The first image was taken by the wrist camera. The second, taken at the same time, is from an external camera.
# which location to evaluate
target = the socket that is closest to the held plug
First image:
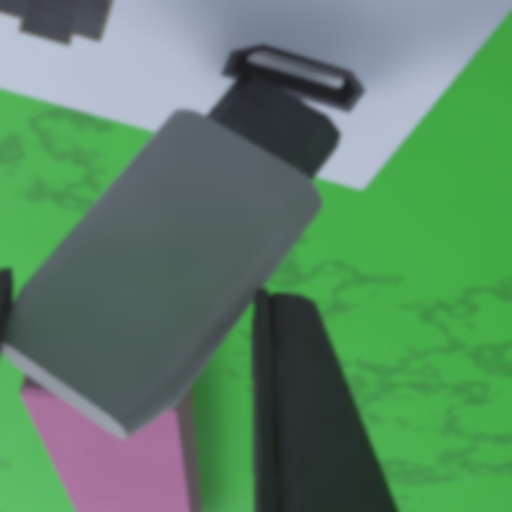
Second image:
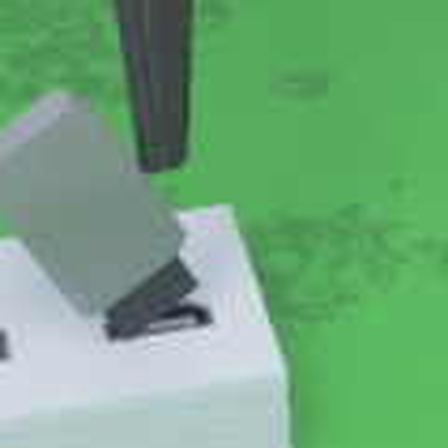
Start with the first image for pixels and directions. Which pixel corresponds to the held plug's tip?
(290, 105)

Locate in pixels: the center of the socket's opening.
(296, 76)

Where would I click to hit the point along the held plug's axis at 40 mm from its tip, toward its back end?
(78, 369)

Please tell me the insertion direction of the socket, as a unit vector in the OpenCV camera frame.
[0.15, -0.86, 0.48]

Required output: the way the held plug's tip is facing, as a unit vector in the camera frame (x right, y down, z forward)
[0.58, -0.73, 0.37]

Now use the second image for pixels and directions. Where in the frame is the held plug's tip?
(158, 307)

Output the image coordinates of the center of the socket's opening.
(157, 320)

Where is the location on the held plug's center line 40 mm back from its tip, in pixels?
(31, 141)

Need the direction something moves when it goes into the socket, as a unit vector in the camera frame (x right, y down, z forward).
[0.04, 0.91, 0.42]

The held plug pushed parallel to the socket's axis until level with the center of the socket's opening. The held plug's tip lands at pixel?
(159, 325)

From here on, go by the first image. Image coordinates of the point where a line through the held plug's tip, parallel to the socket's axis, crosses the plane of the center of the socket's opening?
(292, 83)

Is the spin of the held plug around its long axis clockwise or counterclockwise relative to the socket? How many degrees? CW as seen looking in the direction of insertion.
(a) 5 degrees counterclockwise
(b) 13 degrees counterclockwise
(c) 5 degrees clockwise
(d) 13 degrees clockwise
b

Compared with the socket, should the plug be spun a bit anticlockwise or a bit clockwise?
clockwise

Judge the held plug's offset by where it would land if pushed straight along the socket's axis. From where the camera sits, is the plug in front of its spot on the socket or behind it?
behind

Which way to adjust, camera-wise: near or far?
Near.

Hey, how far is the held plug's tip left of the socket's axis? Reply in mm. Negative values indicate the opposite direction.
0.3

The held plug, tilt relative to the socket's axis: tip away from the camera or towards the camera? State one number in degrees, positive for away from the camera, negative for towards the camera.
-1

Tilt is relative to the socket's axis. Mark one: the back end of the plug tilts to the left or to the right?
left

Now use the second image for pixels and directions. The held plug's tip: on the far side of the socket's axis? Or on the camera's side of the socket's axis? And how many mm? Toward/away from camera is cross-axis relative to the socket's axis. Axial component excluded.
camera's side, 1.3 mm

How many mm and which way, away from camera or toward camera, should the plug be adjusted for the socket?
1.3 mm away from the camera.
